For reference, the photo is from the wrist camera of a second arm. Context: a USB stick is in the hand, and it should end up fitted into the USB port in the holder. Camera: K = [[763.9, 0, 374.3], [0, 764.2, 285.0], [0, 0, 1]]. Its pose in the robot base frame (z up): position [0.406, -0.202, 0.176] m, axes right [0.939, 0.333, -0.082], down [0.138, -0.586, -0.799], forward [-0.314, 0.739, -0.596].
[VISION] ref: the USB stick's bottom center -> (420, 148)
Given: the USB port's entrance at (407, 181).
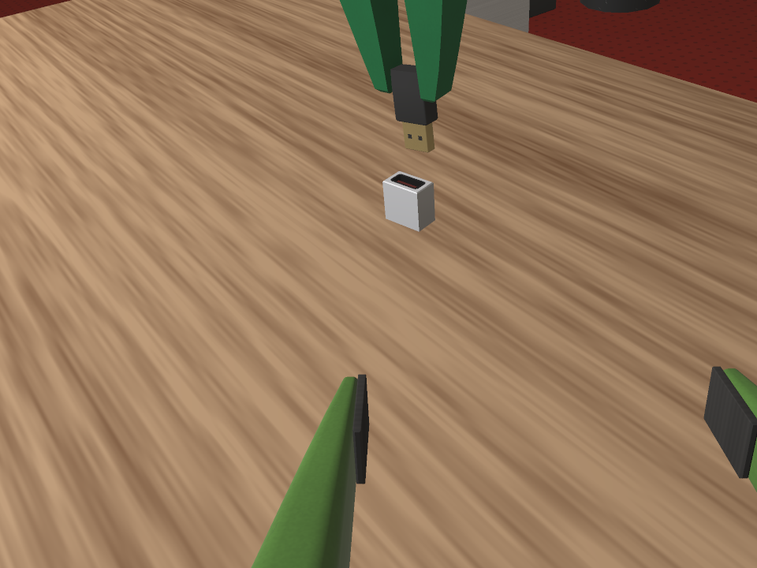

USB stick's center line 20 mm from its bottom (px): (414, 100)
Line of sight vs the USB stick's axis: 68 degrees
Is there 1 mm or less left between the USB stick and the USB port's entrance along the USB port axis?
No
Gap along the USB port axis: 11.3 mm
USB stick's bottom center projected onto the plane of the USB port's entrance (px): (421, 173)
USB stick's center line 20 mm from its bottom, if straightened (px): (417, 101)
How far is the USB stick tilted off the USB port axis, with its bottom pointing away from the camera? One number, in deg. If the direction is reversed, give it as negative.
-5
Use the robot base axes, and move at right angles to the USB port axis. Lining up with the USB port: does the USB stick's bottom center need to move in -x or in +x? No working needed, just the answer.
-x
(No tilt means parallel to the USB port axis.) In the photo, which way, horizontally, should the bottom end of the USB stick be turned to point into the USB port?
Left
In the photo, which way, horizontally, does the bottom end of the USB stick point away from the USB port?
Right
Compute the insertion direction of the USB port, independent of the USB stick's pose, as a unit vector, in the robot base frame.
[0.00, 0.00, -1.00]
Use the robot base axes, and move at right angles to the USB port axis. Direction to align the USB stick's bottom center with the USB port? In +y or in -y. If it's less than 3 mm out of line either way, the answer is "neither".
-y
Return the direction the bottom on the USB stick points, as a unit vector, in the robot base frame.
[0.08, -0.07, -0.99]
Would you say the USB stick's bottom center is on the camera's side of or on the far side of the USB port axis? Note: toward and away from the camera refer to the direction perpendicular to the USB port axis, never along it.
Far side
